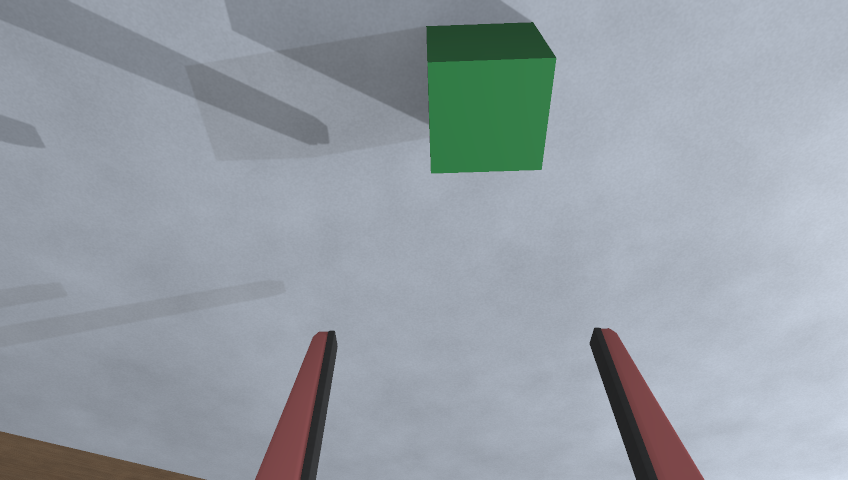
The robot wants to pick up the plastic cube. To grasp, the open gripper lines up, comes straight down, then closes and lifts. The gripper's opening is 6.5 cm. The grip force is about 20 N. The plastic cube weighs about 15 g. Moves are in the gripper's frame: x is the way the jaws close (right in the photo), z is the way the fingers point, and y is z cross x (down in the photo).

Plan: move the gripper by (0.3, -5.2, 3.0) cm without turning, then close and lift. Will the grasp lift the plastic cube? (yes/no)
yes

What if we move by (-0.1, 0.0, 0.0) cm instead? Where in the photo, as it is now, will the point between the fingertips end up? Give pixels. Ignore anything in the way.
(460, 336)

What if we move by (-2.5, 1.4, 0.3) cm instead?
(369, 363)
